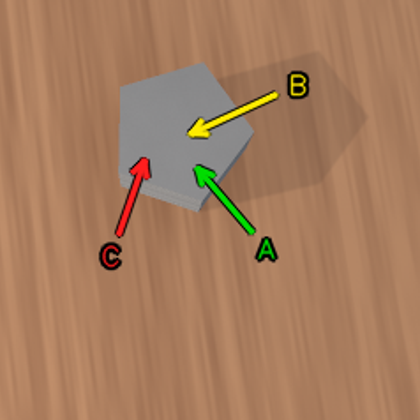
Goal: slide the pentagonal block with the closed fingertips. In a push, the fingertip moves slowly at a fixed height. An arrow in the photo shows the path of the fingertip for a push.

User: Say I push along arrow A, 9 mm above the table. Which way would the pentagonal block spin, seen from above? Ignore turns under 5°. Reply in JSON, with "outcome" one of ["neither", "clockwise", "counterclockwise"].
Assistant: {"outcome": "neither"}
